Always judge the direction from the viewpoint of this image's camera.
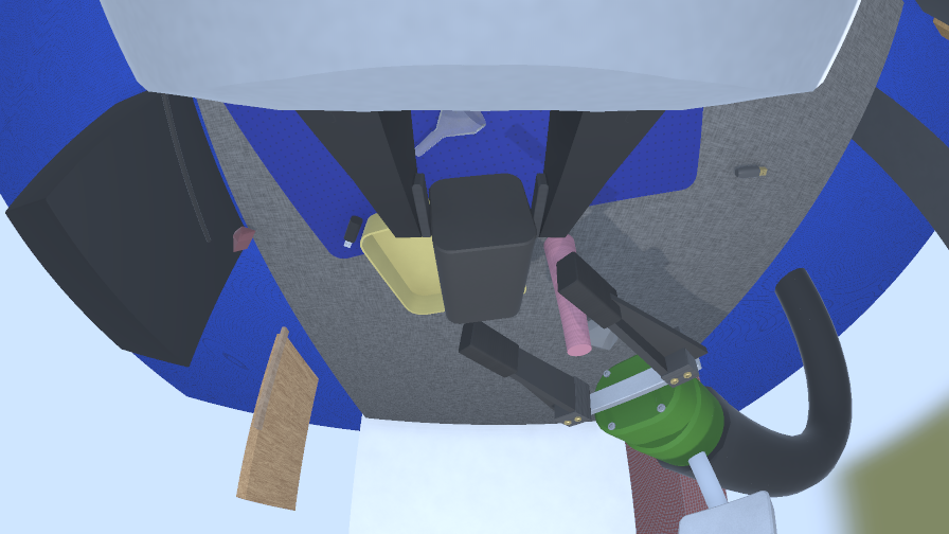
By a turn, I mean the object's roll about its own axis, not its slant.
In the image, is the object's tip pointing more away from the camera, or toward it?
Away
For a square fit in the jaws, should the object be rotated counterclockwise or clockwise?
Clockwise
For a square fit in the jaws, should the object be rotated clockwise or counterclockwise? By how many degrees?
Clockwise, 8 degrees
